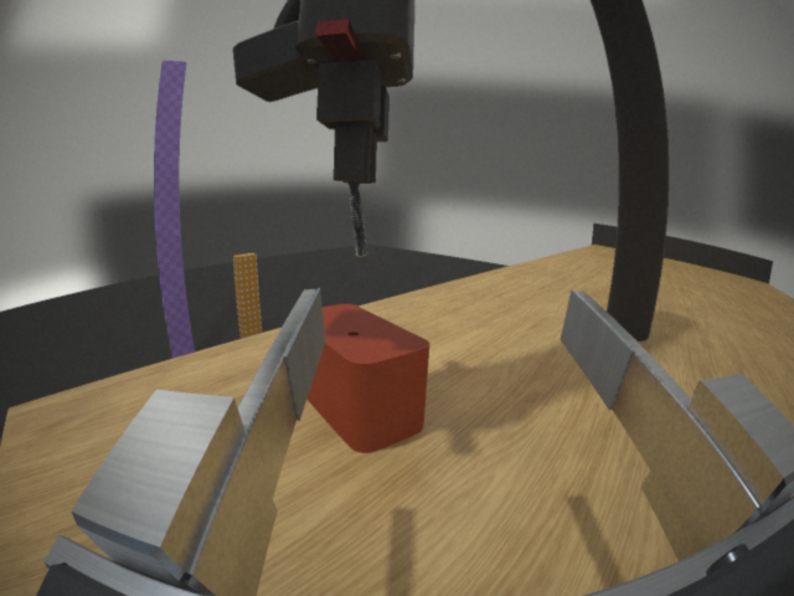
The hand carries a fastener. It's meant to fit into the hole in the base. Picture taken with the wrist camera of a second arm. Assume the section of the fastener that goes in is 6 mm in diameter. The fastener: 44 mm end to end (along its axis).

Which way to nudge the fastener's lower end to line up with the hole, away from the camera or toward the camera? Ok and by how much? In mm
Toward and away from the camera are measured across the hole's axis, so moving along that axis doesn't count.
Away, 2 mm

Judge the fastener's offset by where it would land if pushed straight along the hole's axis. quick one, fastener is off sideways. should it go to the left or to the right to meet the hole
to the left

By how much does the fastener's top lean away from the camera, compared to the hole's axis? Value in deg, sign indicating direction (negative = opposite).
-7

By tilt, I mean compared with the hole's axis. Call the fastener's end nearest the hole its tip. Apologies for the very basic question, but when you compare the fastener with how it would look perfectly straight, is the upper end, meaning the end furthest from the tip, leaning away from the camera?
No

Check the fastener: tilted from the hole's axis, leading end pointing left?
No

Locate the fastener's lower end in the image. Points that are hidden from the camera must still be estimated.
(362, 255)

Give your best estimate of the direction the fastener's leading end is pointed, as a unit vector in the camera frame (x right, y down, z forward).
[0.09, 0.90, 0.43]

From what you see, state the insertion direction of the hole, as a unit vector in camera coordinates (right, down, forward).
[-0.03, 0.95, 0.30]

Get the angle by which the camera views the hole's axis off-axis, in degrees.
69 degrees

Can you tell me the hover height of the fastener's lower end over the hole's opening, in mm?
42 mm

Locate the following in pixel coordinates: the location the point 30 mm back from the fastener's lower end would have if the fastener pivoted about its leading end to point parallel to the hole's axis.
(363, 194)

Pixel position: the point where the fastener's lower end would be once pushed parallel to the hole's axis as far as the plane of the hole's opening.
(361, 335)
